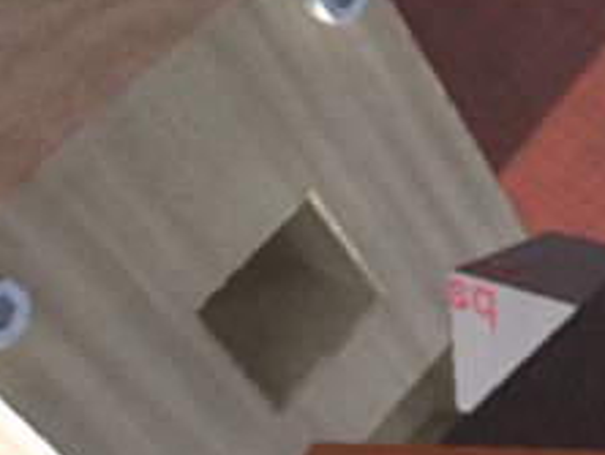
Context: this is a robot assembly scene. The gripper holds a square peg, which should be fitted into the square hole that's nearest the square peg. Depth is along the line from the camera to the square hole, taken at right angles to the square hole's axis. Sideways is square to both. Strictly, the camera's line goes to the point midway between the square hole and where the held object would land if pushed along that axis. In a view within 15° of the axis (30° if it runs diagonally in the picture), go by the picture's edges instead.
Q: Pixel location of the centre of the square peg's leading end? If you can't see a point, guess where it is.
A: [501, 315]

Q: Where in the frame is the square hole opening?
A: [295, 305]

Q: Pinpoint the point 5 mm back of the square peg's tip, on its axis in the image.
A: [541, 327]

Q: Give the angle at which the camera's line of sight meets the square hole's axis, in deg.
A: 40°

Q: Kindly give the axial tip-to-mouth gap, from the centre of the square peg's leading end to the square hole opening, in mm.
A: 22 mm

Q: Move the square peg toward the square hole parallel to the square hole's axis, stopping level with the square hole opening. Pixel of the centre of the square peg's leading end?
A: [354, 256]

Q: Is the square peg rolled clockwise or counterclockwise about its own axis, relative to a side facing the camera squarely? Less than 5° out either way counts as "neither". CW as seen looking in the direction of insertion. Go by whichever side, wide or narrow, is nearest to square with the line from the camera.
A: Counterclockwise

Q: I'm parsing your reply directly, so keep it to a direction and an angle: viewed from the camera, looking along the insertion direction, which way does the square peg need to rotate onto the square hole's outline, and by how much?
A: counterclockwise 31°

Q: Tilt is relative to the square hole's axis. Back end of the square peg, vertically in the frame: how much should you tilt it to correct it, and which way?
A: 4°, down

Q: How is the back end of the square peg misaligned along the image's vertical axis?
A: Tilted up

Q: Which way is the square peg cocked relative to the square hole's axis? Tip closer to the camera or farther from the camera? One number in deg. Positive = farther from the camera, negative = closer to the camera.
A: -1

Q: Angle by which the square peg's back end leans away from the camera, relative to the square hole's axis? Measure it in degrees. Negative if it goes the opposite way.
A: 1

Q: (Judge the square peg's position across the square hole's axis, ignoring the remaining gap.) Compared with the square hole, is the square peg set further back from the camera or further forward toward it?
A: Further back

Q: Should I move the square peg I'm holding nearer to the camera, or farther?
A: I should move it nearer.
